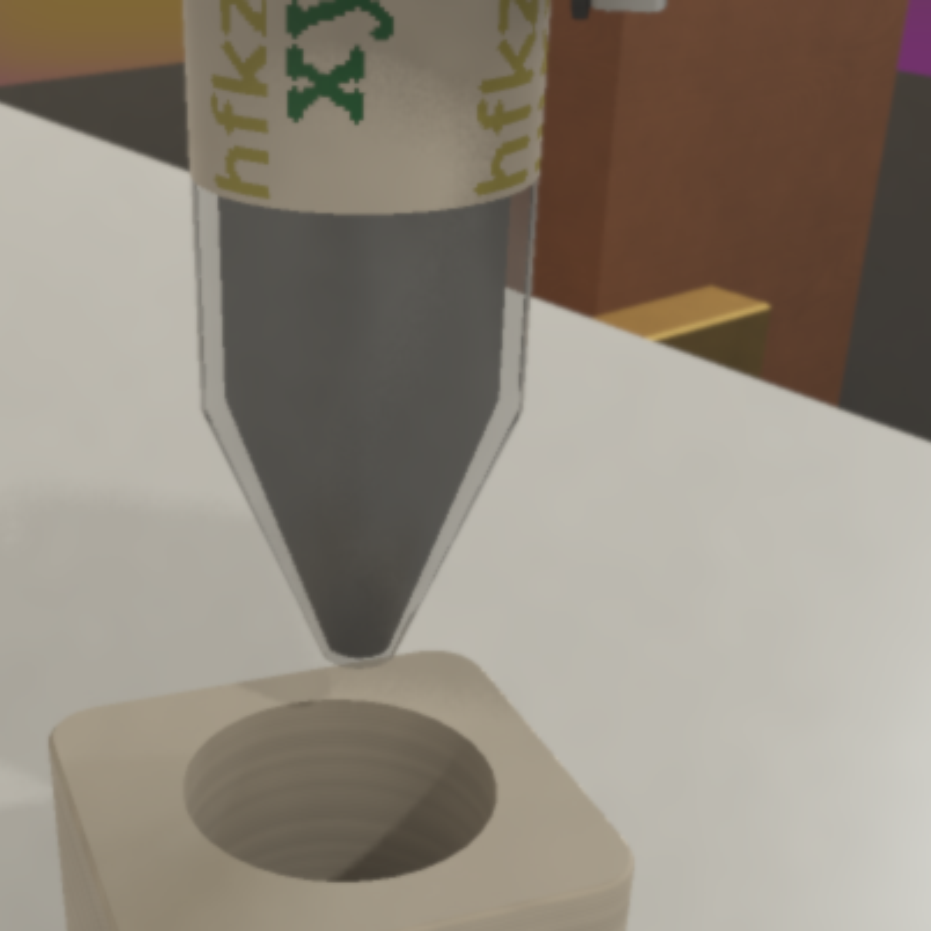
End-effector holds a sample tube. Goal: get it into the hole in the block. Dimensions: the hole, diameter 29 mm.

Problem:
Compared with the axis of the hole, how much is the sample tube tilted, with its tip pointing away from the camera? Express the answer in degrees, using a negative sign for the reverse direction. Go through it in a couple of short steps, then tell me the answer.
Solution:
Tip at [358, 649]
50 mm back along its center line: [364, 94]
If it were straight, that would be at [368, 94]
The difference has a component of 0.4 px farther from the camera
At about 2.57 px/mm, that's 0.4 / 2.57 = 0.2 mm
Its upper end leans asin(0.2 / 50) = 0° that way
Answer: 0
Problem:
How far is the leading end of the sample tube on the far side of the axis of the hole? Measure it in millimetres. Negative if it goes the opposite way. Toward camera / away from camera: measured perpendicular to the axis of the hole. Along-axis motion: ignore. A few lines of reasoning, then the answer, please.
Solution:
Tip at [358, 649], hole at [339, 783]
Gap along the axis ≈ 9.9 mm
Pushed straight in, it lands at [356, 738]
Its miss has a component of 45.0 px farther from the camera
Scale that way ≈ 6.01 px/mm
Offset = 45.0 / 6.01 = 7.5 mm
Answer: 7.5
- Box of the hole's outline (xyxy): [183, 699, 496, 882]
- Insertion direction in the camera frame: [0.00, 0.87, 0.49]
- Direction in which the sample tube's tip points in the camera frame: [0.01, 0.87, 0.49]
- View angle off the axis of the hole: 55 degrees
